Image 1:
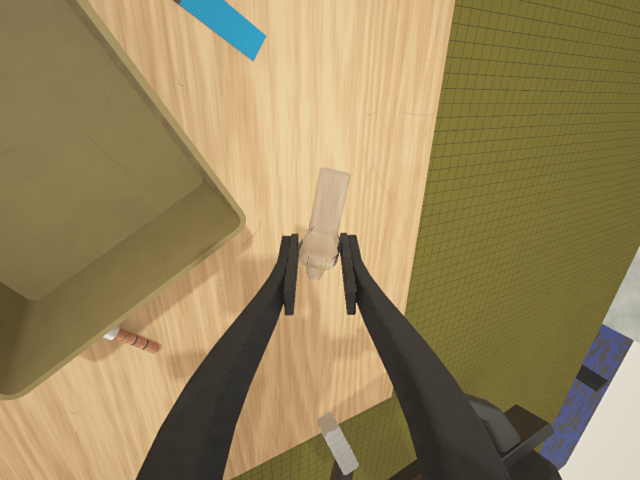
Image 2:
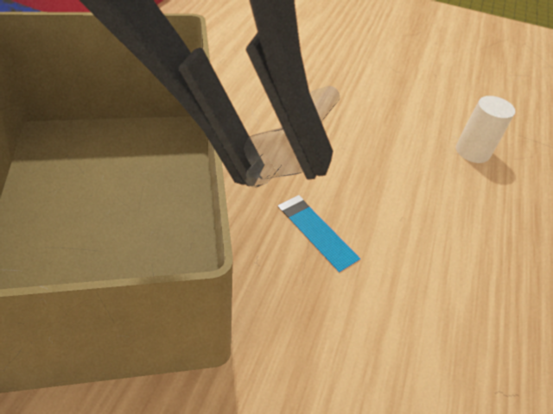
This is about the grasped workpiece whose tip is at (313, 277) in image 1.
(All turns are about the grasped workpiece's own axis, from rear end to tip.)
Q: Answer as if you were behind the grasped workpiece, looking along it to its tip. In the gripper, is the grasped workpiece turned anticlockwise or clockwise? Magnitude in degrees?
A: Clockwise, 9°
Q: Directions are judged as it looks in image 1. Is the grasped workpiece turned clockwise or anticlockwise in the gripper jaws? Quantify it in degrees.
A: Clockwise, 9°
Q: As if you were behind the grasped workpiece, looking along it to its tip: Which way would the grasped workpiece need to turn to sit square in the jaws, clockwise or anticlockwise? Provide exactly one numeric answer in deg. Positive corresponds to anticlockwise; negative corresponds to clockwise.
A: 9
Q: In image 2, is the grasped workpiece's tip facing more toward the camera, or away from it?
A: Toward
